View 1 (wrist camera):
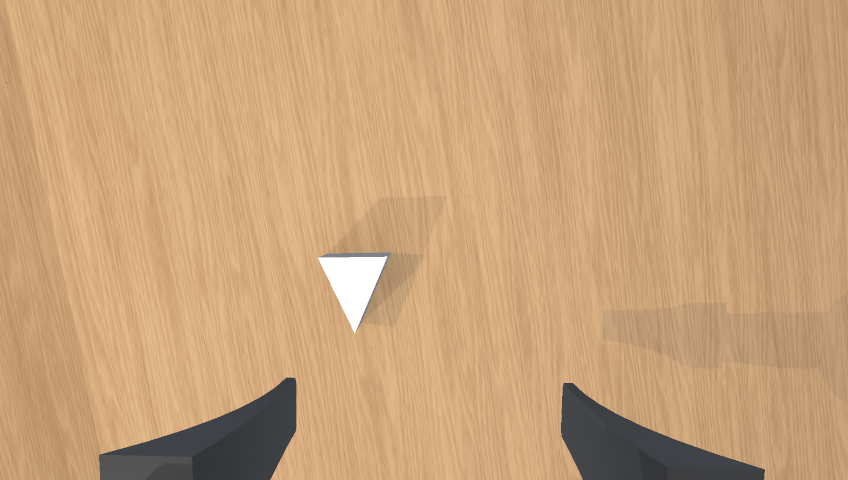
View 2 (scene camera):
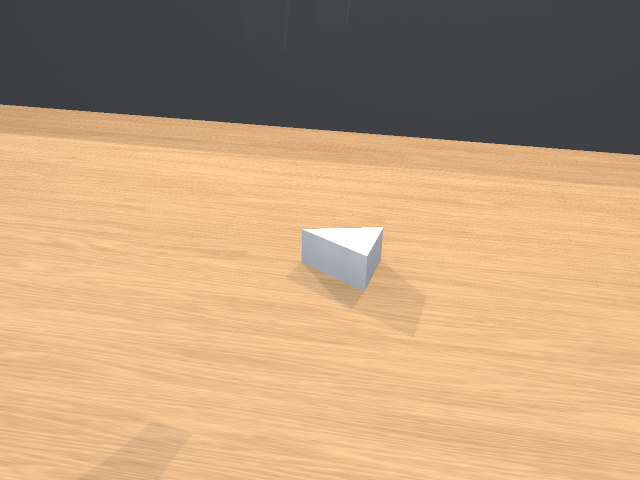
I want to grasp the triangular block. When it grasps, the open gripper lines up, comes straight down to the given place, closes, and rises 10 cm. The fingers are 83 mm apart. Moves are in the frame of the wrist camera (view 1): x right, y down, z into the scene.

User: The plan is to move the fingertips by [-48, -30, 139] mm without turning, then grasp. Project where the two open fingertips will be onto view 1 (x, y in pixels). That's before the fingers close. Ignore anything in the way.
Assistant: [287, 273] and [415, 275]

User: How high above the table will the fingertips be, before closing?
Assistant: 6 mm

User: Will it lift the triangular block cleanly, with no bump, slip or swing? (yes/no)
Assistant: yes
